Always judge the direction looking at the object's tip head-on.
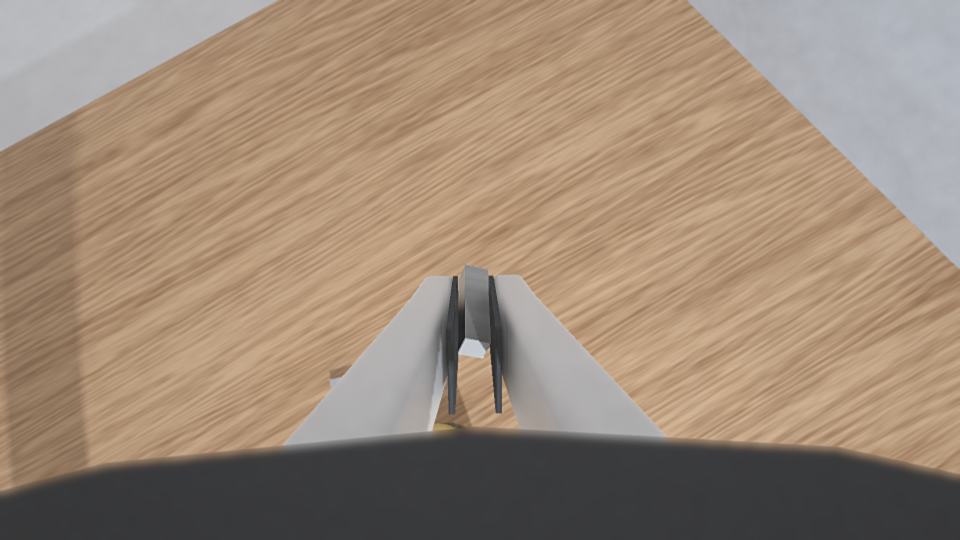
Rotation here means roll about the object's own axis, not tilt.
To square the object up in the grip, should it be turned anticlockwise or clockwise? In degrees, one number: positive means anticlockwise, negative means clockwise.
-19
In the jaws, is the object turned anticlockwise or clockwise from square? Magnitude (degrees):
19° anticlockwise
